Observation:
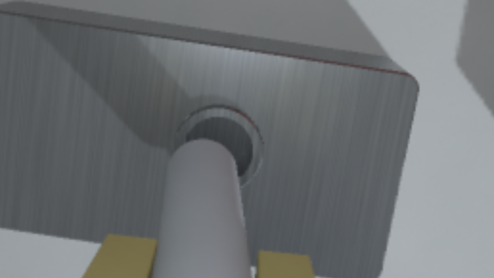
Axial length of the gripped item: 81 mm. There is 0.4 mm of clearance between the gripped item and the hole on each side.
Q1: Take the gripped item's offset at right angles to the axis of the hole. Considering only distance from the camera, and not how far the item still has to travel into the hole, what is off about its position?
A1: It is too far from the camera
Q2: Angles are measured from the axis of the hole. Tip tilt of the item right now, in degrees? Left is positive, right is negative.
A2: +4°
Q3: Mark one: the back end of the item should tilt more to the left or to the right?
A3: left
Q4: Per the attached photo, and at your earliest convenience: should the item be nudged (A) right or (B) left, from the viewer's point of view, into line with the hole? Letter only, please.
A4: A
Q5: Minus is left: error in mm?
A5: -3 mm
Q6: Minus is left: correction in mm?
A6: 3 mm
